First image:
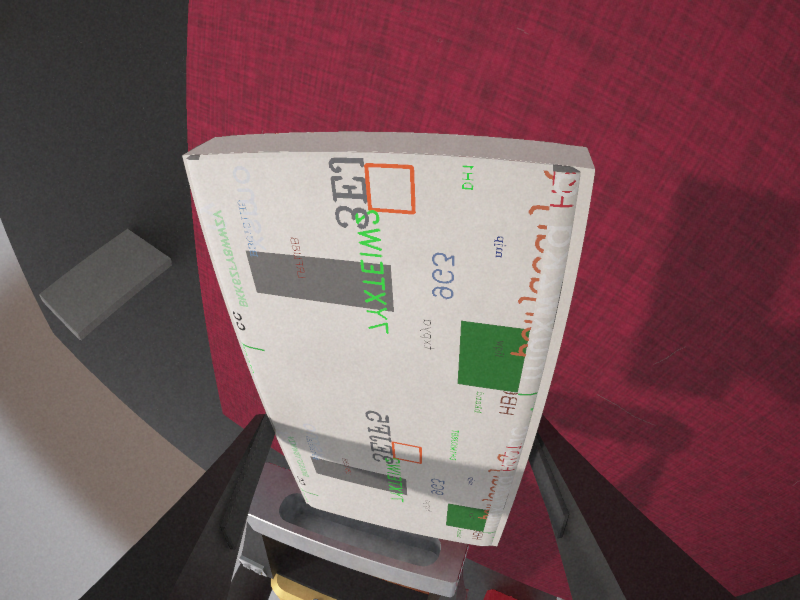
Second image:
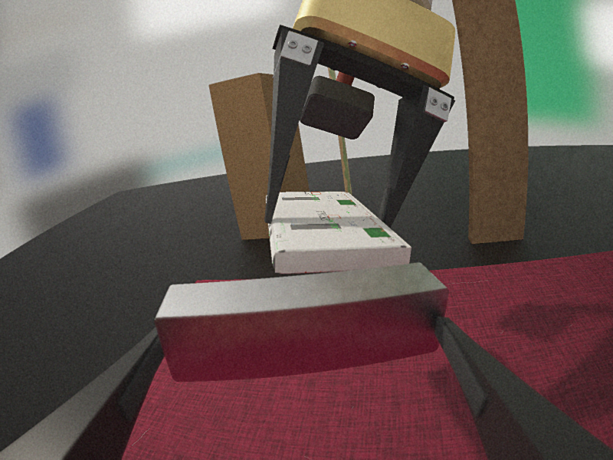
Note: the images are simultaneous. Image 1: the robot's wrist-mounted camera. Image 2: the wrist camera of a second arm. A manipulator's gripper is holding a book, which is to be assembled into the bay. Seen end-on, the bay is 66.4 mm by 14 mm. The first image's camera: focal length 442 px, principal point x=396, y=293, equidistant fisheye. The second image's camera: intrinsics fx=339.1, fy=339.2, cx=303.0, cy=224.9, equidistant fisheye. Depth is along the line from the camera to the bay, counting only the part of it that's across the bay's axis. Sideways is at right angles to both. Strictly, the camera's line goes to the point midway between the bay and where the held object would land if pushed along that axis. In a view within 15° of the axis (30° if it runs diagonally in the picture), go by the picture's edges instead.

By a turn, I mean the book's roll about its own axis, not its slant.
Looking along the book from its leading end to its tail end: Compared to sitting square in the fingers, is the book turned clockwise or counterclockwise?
Counterclockwise

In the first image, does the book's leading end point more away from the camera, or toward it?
Away

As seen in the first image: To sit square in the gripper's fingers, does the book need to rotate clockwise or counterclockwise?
Counterclockwise
